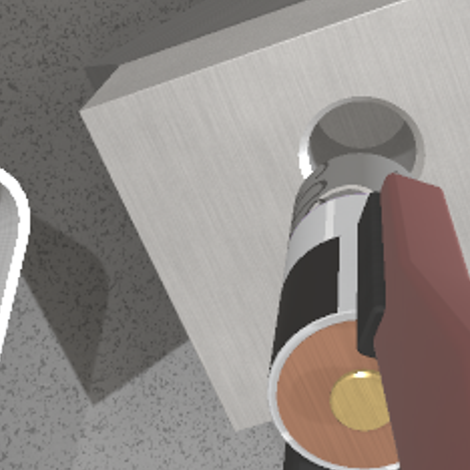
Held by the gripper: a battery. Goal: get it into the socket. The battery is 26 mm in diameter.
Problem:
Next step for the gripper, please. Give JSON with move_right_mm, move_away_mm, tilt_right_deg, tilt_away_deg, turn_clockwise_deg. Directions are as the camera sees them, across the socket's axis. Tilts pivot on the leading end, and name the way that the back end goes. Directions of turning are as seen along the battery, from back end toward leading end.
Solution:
{"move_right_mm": 0.5, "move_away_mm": 5.3, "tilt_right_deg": 0, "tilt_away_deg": 1, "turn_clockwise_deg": 0}
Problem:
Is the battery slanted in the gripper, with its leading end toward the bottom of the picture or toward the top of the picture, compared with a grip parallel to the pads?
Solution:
down
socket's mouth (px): [362, 155]
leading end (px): [360, 214]
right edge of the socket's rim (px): [417, 154]
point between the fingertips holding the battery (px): [365, 309]
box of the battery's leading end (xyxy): [293, 152, 426, 273]
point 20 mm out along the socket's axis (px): [362, 195]
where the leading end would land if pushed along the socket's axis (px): [359, 135]
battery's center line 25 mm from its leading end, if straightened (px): [360, 290]
